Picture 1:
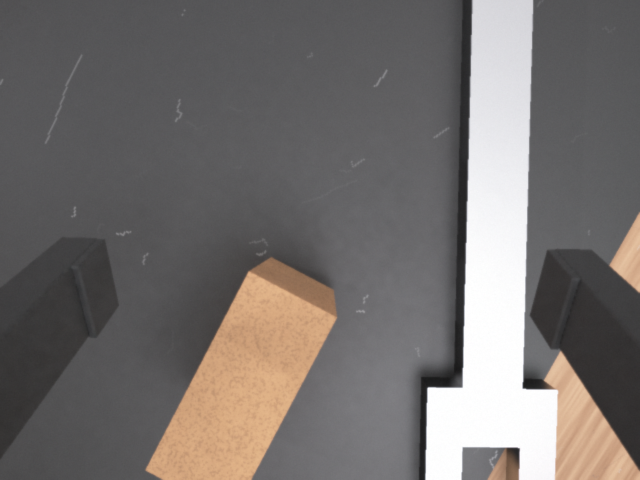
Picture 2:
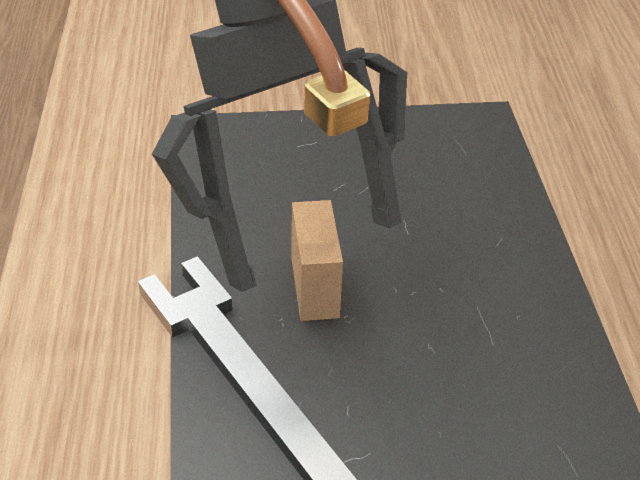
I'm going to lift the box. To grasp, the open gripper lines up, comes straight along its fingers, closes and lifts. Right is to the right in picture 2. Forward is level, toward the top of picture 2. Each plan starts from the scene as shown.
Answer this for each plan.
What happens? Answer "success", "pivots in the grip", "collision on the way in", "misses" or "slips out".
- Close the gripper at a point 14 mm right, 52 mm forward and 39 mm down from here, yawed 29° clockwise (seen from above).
success
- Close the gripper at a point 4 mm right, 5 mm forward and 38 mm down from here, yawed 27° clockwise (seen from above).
success
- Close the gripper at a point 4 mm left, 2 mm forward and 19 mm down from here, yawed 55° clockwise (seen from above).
slips out
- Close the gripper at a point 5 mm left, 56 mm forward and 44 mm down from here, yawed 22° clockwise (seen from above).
success
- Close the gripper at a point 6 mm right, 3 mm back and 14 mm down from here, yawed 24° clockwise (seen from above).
misses
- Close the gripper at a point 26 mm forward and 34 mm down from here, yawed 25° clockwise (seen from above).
success
